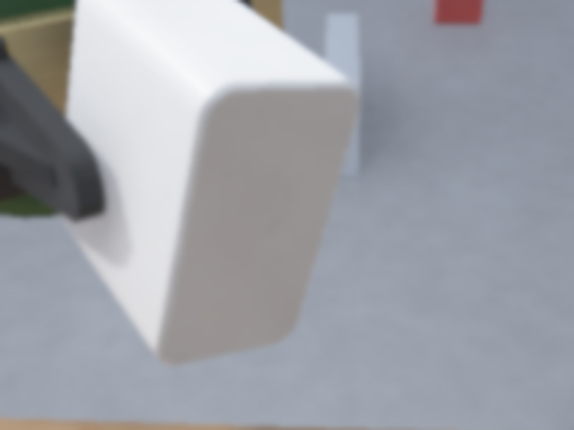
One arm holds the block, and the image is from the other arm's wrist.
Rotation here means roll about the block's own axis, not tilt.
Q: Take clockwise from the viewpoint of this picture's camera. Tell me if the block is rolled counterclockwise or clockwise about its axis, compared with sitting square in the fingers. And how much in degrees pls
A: 12° clockwise

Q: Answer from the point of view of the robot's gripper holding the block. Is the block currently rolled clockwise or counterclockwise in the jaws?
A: Counterclockwise
